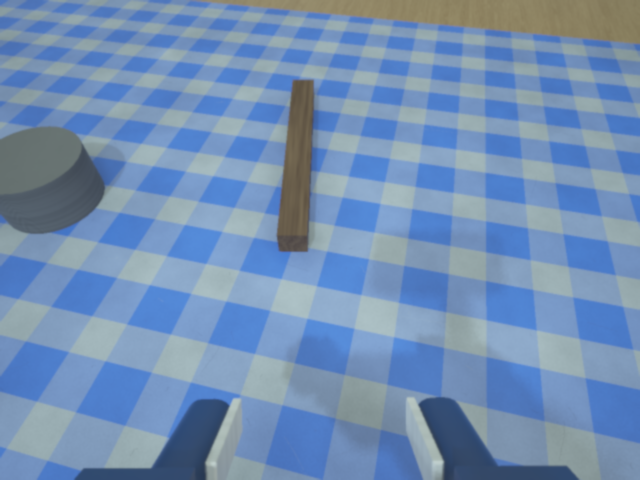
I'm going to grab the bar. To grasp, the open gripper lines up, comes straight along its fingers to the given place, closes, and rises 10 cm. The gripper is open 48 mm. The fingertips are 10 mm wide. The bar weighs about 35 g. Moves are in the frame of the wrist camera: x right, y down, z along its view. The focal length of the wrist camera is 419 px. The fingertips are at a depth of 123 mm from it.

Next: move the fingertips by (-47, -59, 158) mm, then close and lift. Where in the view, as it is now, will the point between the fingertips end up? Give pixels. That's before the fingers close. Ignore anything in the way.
(251, 227)

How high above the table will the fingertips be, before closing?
7 mm

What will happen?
A finger hits the bar on the way in.

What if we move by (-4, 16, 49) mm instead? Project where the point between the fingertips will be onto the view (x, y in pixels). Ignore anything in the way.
(313, 403)

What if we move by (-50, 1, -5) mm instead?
(145, 424)

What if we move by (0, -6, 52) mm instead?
(322, 346)
